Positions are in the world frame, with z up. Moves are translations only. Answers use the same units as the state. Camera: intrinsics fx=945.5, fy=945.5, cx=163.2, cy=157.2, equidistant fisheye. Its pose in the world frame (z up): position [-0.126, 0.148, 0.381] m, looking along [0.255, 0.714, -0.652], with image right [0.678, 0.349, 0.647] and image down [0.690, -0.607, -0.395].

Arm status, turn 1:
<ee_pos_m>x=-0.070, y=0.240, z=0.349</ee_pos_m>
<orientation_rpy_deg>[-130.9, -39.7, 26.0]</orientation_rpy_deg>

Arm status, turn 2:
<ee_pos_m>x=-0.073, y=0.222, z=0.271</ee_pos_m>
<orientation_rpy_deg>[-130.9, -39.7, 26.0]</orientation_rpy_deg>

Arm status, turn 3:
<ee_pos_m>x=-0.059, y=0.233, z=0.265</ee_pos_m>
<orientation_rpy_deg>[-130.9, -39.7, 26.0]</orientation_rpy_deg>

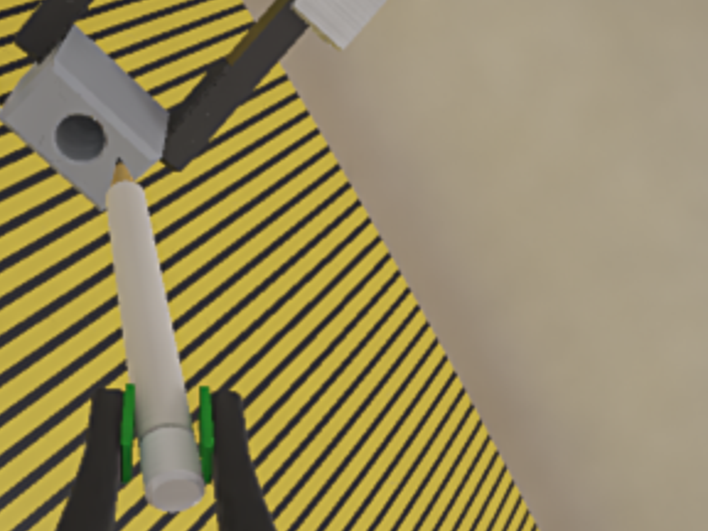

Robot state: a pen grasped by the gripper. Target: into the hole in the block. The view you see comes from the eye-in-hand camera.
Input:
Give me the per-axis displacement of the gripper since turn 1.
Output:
x=0.011, y=-0.007, z=-0.084

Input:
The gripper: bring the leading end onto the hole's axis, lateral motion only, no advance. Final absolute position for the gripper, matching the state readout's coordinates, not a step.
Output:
x=-0.067, y=0.230, z=0.258
